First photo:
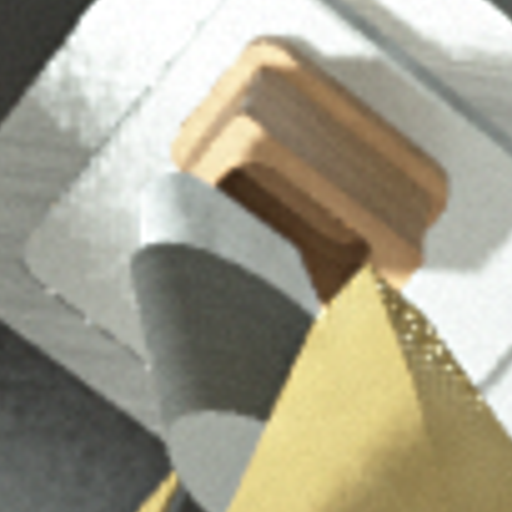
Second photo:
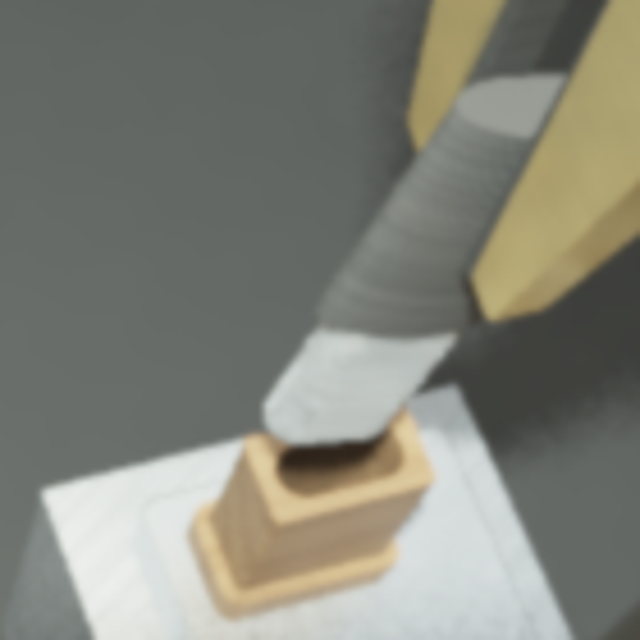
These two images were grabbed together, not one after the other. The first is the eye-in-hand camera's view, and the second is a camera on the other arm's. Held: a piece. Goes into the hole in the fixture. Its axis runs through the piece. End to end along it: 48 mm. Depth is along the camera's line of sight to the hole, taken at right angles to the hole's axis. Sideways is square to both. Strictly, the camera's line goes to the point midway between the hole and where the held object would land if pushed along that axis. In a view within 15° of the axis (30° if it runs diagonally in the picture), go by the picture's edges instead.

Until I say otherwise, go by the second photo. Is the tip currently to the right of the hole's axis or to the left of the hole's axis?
Left
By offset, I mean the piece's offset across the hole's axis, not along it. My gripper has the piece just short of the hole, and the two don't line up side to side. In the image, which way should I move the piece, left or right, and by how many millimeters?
Right, 4 mm
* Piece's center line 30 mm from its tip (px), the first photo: (268, 391)
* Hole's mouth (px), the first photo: (293, 236)
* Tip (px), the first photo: (219, 238)
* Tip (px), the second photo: (322, 418)
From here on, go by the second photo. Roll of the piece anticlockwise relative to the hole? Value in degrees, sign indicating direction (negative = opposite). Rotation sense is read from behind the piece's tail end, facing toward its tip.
-2.4
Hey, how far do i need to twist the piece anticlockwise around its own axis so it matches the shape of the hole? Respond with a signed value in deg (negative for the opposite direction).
2.4
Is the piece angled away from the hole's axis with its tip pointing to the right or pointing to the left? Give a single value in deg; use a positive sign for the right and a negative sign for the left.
-5.7
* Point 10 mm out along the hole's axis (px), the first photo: (284, 270)
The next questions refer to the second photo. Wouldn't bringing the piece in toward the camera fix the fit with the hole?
No
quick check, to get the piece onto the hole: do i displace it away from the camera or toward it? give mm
away from the camera, 5 mm
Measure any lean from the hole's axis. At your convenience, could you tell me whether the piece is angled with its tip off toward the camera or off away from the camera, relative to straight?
Toward
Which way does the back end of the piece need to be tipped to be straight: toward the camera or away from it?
The back end needs to be tipped toward the camera.
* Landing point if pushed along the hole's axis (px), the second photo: (292, 473)
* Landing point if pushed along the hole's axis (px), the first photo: (236, 193)
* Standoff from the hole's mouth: 14 mm
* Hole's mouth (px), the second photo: (340, 460)
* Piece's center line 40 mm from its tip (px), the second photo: (506, 171)
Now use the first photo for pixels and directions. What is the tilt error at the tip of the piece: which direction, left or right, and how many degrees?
Left, 14.1°
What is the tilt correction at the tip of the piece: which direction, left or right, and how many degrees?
Right, 14.1°
